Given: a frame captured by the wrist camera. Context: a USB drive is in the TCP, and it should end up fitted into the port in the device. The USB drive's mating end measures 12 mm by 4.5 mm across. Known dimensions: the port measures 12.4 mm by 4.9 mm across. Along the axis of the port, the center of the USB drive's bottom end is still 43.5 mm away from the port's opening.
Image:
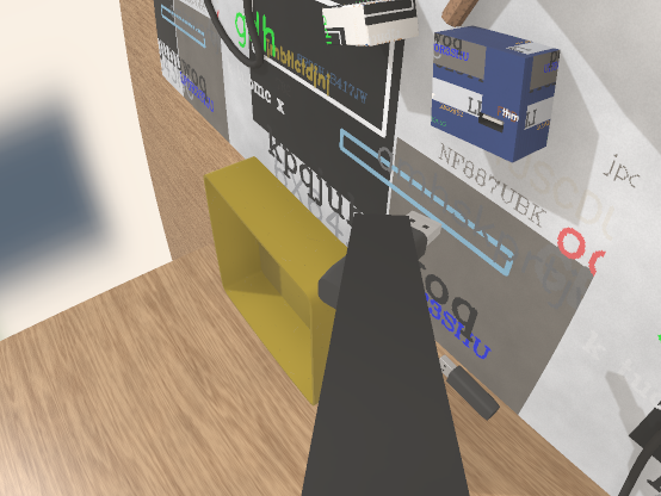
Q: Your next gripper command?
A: Swing the USB drive's rear end 7° toward the top of the picture and 15° away from the viewer, pivoting on its tip. Roll it 5° anticlockwise, as seen from its rear end. Move the USB drive 23.3 mm toward the top of the picture and 6.9 mm toward the viewer. Then push it straight in.
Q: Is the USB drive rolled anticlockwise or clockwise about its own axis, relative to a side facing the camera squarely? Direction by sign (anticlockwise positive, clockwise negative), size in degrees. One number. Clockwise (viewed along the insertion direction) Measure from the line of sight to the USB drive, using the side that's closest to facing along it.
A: 31
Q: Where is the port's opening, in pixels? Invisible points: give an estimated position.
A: x=490, y=122
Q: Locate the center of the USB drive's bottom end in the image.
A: x=426, y=222
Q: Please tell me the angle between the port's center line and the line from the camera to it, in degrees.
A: 42
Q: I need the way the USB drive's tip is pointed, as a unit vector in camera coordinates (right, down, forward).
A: [0.54, -0.41, 0.73]
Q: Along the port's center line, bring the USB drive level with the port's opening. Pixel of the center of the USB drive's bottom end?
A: x=504, y=181
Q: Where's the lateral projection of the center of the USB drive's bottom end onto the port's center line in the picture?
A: x=408, y=154
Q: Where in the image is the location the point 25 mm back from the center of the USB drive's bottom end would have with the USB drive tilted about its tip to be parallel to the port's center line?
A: x=369, y=251
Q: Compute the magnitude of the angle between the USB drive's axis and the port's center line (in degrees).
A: 17
